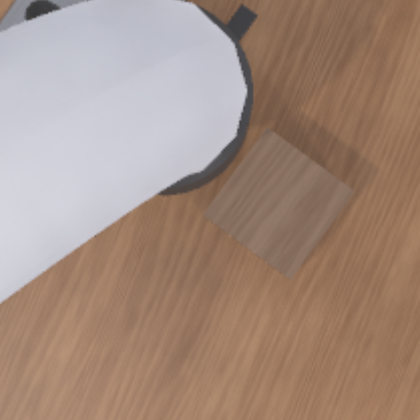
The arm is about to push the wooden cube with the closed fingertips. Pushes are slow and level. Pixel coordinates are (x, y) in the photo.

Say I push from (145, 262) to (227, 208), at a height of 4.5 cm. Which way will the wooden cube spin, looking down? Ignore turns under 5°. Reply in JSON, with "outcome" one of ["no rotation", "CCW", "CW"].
{"outcome": "CW"}

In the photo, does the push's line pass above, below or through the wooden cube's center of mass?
Above it

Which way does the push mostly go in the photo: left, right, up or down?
right
